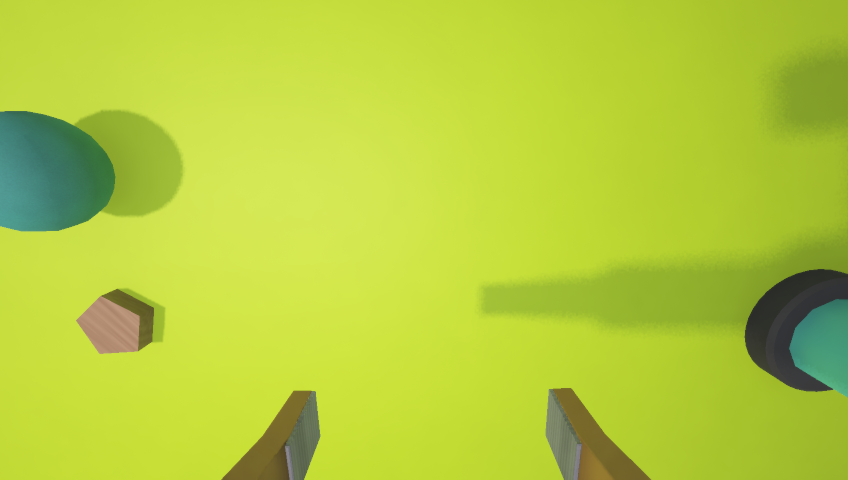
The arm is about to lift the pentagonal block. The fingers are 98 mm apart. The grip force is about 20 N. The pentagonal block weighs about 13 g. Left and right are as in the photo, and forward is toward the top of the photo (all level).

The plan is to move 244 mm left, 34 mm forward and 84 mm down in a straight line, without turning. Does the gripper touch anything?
No.
